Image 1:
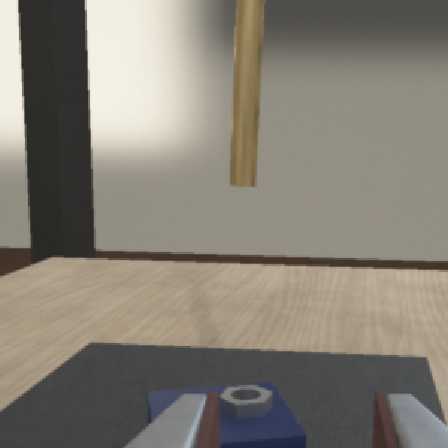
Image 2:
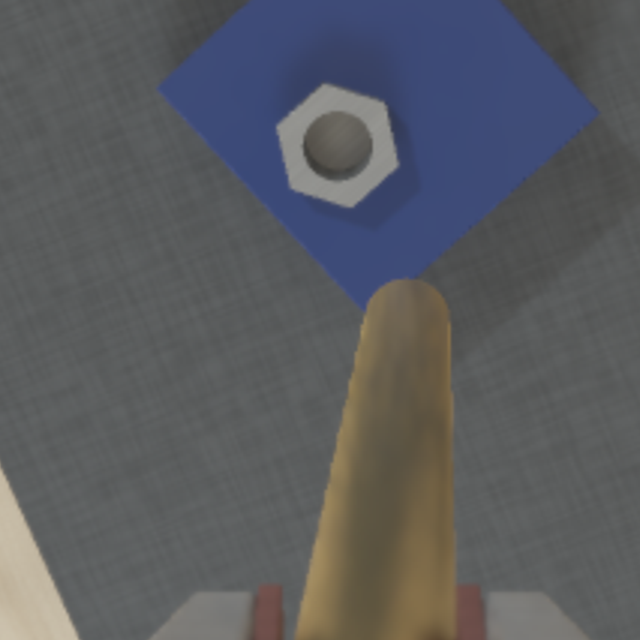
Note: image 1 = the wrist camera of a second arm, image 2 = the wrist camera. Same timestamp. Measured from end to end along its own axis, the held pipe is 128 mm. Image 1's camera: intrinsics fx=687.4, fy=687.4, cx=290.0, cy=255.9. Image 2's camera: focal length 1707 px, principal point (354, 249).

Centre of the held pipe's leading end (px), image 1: (242, 185)
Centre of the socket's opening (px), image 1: (245, 394)
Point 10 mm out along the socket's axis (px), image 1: (245, 372)
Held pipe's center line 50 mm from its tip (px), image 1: (247, 64)
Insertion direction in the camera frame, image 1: [-0.01, 0.98, 0.17]
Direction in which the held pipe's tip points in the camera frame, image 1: [-0.06, 0.98, 0.20]
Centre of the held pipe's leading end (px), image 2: (407, 320)
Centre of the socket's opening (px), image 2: (337, 146)
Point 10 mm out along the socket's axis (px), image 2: (337, 152)
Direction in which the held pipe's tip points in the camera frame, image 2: [0.05, -0.17, 0.98]
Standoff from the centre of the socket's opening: 87.8 mm
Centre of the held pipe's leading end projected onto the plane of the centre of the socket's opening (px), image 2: (392, 220)
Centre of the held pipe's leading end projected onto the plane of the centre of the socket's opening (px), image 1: (242, 380)
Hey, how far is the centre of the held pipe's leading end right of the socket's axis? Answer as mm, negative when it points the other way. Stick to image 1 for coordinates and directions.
-1.4
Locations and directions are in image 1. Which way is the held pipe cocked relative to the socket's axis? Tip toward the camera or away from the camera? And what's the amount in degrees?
Away, 2 degrees
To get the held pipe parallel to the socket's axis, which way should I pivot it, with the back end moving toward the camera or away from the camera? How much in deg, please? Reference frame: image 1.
Away, 2 degrees
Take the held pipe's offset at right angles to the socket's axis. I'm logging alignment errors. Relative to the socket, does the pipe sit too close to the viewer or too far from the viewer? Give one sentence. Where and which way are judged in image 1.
It sits too far from the viewer.
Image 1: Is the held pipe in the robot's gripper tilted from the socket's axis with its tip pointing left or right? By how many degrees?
Left, 2 degrees
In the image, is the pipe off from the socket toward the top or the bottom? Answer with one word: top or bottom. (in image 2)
bottom
